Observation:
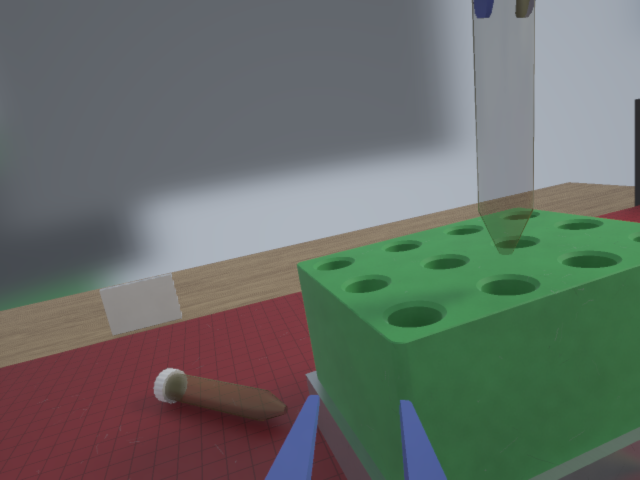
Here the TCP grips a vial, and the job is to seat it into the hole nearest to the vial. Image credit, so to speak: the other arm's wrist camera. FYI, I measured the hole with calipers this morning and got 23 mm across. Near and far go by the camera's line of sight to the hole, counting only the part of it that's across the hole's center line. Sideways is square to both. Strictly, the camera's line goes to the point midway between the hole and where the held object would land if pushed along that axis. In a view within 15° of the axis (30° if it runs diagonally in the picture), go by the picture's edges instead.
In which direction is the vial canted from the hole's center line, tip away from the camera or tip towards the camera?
Away

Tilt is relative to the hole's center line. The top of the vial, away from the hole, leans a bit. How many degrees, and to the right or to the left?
2.8° to the right

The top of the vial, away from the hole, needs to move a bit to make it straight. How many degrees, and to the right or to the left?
2.8° to the left
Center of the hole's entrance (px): (507,284)
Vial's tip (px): (505,252)
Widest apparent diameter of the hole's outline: 55 px
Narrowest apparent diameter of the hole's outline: 18 px
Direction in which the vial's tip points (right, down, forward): [0.13, 0.95, 0.28]
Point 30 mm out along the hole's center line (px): (502,220)
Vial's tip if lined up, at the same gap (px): (505,252)
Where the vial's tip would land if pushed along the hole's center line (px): (507,284)
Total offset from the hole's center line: 0.3 mm
